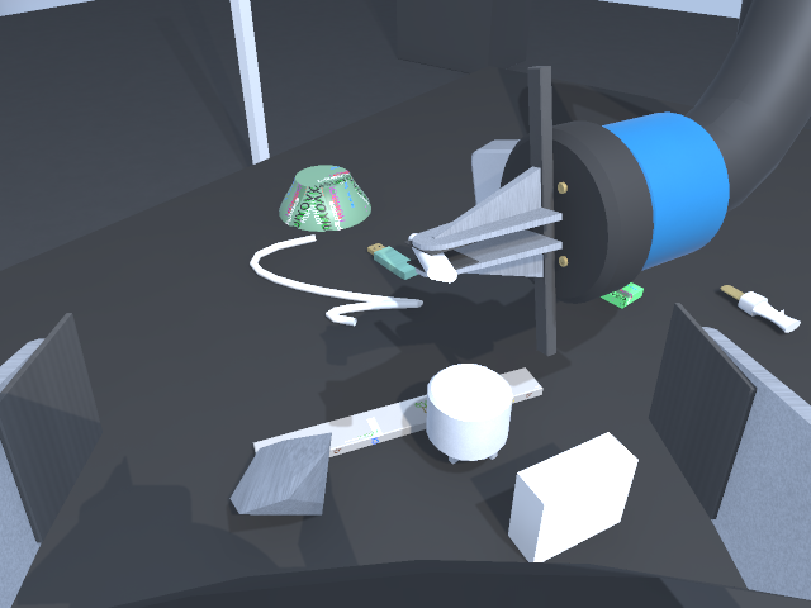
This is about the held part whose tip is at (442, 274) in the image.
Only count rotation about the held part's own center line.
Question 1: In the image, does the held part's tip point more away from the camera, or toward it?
toward
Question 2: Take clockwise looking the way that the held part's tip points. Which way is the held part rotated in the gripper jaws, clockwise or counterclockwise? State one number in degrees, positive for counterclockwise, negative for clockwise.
22
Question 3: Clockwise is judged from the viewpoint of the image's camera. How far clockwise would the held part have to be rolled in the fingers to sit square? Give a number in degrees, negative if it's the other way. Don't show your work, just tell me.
-22
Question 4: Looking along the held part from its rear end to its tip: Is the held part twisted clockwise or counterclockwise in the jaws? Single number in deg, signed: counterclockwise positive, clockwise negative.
22
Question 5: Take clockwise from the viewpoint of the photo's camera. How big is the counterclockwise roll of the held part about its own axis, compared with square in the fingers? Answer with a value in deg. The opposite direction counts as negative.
-22
